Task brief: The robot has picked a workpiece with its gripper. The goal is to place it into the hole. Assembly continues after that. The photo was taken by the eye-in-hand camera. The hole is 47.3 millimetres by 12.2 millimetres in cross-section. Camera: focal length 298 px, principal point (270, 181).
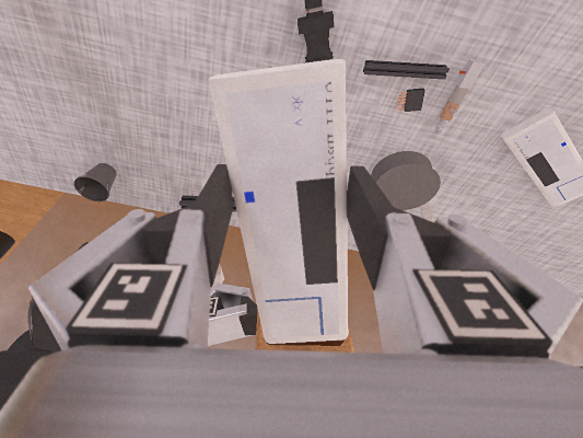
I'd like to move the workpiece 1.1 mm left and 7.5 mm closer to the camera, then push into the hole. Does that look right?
Not yet. That move goes the wrong way. Swing the workpiece's rear end 7 degrees right, pivoting on its tip. Move the workpiece 1.1 mm left and 7.5 mm farther from the camera. Then push it straight in.

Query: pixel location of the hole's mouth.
(303, 335)

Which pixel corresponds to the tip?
(305, 333)

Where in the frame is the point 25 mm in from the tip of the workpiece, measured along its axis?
(301, 301)

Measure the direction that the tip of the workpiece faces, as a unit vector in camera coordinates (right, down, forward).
[0.13, 0.88, 0.46]

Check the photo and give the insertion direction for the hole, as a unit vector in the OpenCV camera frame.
[0.00, 0.88, 0.47]

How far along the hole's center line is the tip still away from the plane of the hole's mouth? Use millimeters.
12.7 mm

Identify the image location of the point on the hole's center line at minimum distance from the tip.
(304, 320)

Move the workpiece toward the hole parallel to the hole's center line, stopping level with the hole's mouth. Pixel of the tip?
(304, 347)
